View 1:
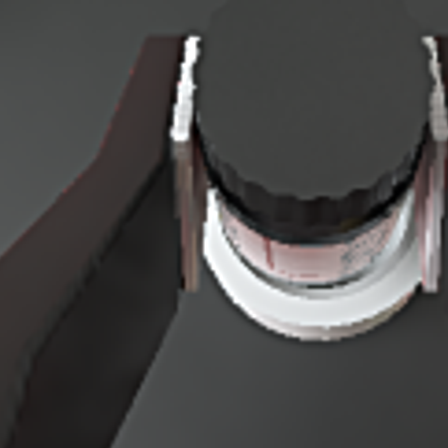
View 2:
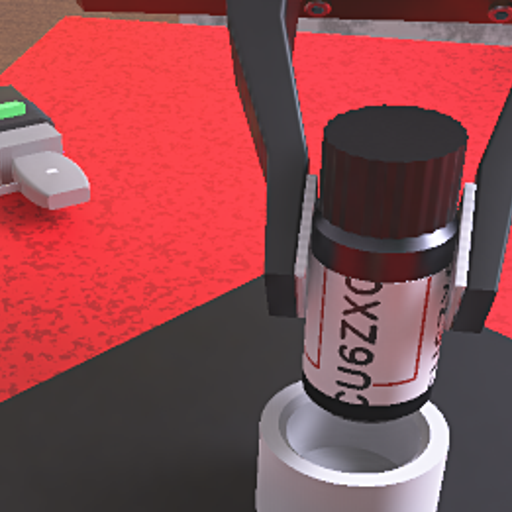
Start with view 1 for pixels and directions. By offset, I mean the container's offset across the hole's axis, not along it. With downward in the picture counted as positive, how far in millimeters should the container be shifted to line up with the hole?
-2 mm
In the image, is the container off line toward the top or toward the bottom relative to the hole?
Toward the bottom
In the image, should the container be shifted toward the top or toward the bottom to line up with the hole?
Toward the top
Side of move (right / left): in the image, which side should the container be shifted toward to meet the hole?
Right
